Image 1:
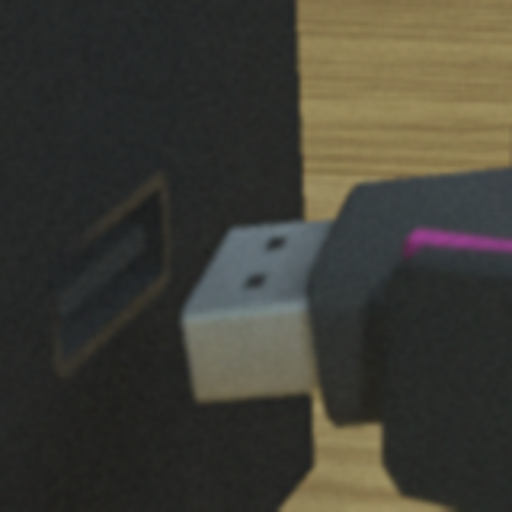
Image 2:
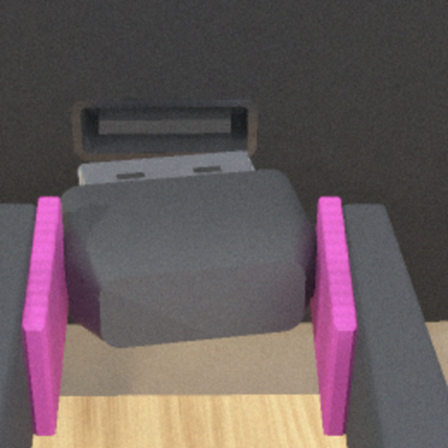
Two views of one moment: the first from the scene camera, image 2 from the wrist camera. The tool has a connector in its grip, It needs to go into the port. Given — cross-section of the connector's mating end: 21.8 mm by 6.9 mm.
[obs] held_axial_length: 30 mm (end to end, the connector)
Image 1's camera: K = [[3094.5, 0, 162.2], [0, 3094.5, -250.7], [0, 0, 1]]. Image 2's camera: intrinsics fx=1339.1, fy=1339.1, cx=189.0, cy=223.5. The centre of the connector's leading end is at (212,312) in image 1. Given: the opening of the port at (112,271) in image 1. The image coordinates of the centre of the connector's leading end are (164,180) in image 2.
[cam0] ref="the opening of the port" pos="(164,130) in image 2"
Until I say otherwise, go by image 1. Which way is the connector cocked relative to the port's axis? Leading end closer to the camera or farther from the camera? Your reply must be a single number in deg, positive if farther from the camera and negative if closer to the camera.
-7
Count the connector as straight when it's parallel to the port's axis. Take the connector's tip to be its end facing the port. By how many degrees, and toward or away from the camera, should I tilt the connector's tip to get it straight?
7 degrees, away from the camera.
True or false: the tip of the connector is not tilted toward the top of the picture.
True
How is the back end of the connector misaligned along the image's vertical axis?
Tilted up
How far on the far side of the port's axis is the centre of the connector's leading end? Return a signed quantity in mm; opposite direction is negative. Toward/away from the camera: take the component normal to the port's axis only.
1
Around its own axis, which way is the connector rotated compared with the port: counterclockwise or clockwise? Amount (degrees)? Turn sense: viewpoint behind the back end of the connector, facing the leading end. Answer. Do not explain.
clockwise, 1°
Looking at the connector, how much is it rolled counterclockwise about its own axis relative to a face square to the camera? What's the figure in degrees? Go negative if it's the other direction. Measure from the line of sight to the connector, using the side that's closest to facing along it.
17
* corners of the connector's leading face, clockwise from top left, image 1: (230,227), (243,312), (193,405), (178,312)
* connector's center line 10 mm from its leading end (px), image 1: (343,299)
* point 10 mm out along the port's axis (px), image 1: (237,281)
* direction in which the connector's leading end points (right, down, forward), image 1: [-0.97, 0.13, 0.21]
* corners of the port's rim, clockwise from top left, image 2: (79,107), (248,106), (247,151), (82,153)
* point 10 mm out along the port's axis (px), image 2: (163,172)
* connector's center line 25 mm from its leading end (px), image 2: (196,282)
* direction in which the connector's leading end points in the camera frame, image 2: [-0.16, -0.48, 0.86]
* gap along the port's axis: 8 mm
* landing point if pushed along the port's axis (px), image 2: (165,146)
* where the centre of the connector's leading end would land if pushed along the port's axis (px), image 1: (114,304)
